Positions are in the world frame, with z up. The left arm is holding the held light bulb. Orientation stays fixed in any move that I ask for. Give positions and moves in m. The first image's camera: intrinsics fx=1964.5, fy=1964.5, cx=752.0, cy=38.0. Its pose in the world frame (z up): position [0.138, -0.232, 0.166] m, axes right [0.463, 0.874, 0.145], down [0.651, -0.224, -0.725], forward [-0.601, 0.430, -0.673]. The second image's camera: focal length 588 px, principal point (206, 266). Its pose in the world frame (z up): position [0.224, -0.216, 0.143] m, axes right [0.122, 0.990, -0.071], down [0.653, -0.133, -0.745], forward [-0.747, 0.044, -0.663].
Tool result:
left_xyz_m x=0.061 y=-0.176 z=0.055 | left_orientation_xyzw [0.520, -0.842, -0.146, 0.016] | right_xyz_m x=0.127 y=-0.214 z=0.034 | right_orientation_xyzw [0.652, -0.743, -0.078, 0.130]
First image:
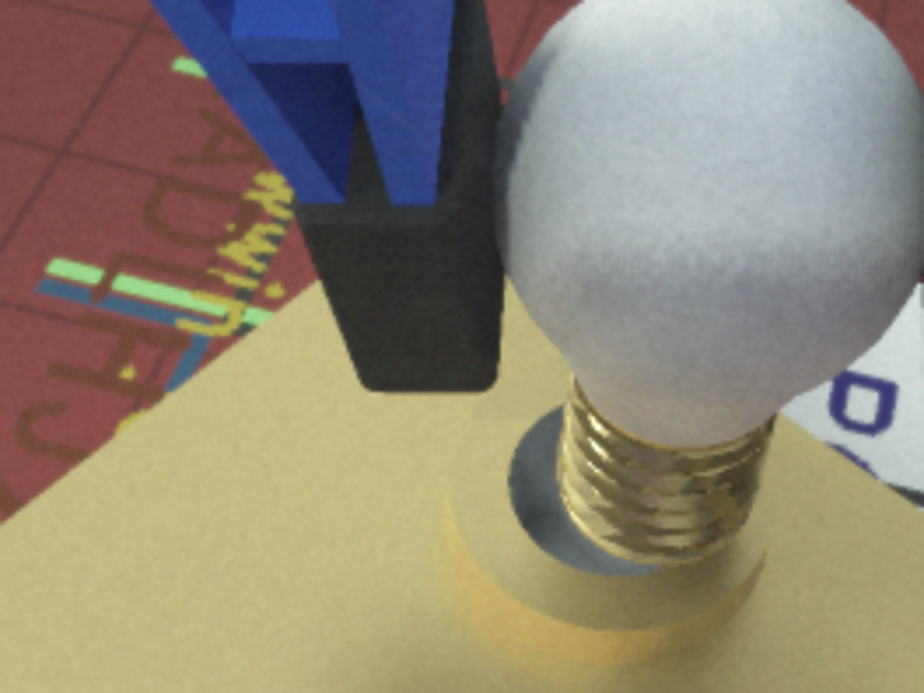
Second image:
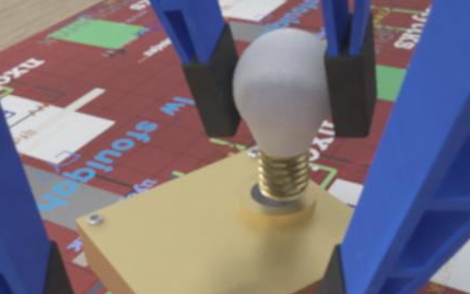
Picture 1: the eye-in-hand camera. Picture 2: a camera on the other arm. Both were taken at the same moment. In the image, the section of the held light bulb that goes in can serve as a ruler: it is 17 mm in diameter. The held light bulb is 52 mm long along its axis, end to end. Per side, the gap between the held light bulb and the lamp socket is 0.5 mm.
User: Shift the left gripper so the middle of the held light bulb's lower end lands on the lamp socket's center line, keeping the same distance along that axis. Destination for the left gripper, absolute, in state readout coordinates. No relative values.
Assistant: x=0.058 y=-0.178 z=0.055

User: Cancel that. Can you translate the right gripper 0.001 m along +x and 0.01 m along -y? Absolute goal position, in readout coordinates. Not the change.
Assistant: x=0.128 y=-0.224 z=0.034
